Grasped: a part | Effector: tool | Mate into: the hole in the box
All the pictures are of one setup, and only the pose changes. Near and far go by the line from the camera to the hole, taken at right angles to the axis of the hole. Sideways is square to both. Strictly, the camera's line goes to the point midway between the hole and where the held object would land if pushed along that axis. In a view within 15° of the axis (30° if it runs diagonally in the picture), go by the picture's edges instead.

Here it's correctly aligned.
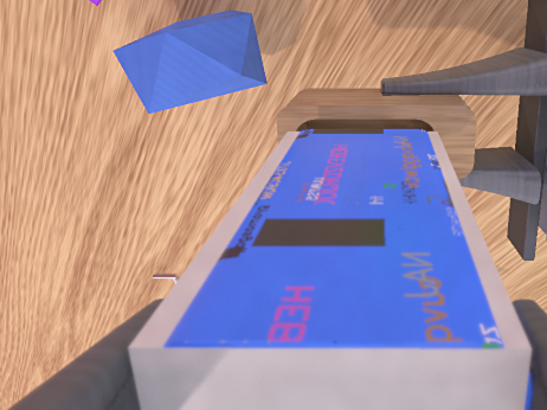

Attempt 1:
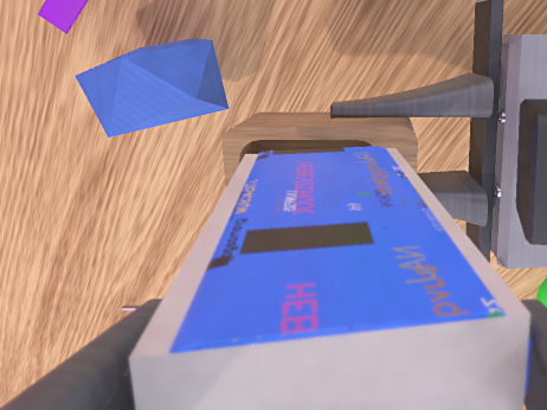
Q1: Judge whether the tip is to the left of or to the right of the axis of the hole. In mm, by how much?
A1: 7 mm right

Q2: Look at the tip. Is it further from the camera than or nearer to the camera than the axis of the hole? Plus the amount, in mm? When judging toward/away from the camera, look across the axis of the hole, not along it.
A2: 4 mm nearer

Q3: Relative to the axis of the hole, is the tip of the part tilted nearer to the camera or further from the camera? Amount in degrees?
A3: 5 deg further

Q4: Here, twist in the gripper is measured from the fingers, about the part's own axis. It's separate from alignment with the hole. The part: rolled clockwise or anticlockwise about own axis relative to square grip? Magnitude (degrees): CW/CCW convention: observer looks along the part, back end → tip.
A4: 0 deg

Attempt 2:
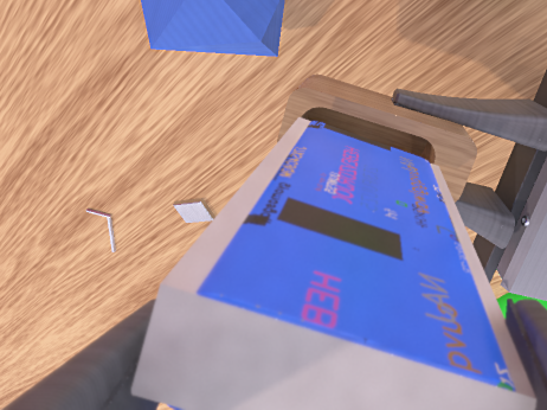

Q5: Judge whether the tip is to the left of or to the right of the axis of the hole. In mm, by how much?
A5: 1 mm left

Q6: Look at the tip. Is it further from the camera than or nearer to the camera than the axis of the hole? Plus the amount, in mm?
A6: 3 mm further

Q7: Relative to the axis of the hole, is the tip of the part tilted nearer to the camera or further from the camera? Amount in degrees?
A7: 2 deg further

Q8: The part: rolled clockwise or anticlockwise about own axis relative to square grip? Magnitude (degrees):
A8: 20 deg clockwise

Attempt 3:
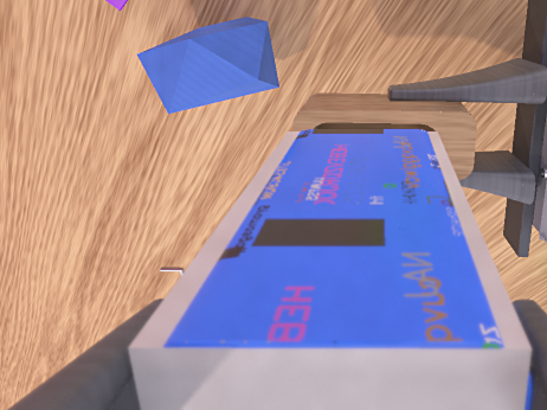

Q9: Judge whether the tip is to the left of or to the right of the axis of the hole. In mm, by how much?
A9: 4 mm left

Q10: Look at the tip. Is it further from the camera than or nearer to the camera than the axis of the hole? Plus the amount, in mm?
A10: 5 mm nearer

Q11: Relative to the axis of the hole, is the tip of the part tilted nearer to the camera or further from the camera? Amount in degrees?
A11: 0 deg

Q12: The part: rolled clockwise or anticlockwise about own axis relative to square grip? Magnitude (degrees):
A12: 0 deg

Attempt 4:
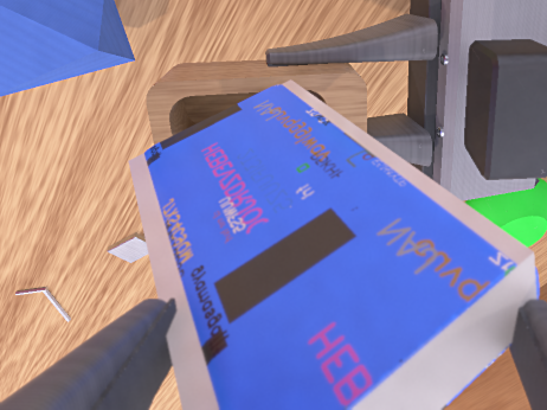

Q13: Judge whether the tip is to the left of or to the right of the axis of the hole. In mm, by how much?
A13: 6 mm left

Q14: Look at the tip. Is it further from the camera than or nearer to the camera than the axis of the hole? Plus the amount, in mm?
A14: 2 mm further

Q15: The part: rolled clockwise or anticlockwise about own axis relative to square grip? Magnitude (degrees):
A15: 16 deg anticlockwise

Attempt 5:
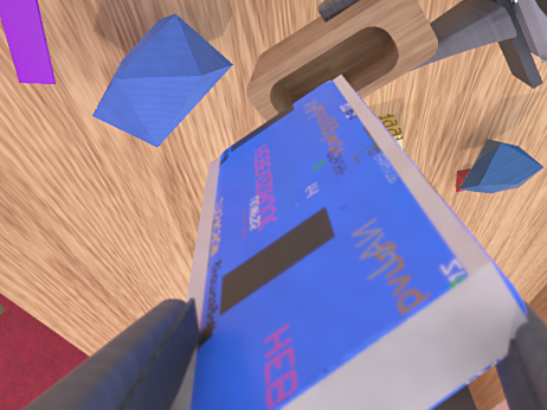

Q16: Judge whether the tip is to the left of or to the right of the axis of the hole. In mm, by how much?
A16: 15 mm left

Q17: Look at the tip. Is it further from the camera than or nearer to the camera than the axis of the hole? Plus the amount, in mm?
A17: 12 mm further

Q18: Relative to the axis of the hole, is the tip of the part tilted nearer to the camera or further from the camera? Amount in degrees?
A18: 7 deg further

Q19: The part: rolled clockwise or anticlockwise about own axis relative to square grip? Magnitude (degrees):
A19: 30 deg anticlockwise
